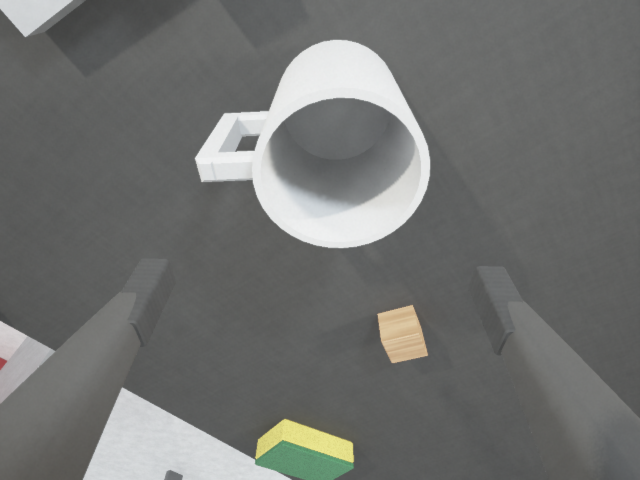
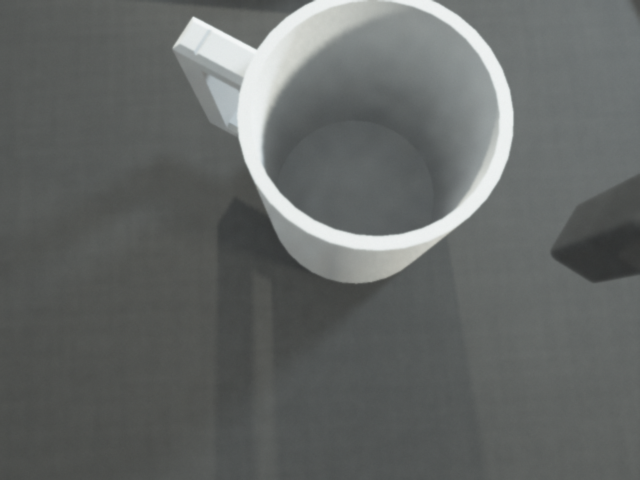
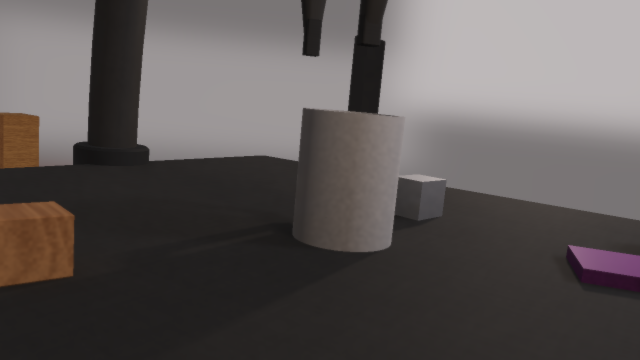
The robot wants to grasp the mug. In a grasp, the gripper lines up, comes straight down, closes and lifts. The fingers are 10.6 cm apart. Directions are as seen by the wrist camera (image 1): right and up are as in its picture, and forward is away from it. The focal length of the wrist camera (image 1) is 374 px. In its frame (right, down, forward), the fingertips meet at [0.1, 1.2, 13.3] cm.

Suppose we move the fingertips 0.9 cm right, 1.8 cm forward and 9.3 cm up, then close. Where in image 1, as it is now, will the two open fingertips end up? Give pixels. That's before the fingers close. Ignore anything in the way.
[211, 37] and [474, 42]

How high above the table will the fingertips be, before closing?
6.3 cm

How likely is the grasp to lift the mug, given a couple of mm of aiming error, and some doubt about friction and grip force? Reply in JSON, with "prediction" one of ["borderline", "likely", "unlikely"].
{"prediction": "unlikely"}

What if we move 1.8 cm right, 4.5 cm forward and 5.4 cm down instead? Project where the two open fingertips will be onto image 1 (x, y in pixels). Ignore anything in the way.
[247, 376] and [469, 381]
